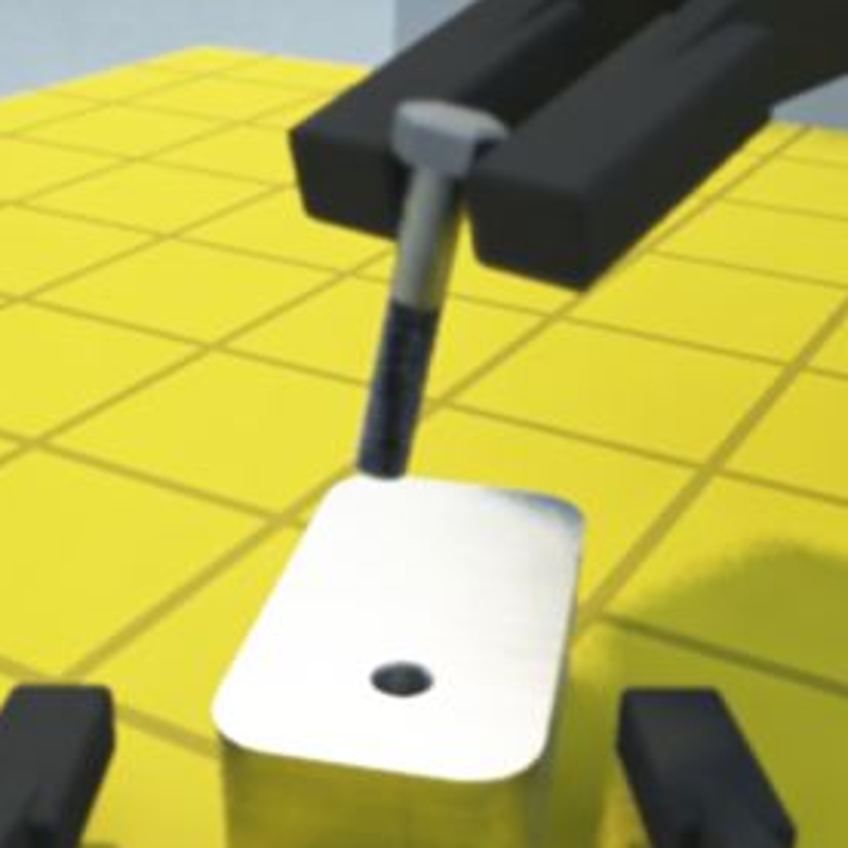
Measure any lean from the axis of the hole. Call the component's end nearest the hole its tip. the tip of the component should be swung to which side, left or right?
right
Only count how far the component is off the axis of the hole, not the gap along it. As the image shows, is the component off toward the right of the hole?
No
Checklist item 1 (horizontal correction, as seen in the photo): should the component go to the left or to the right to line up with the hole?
Right
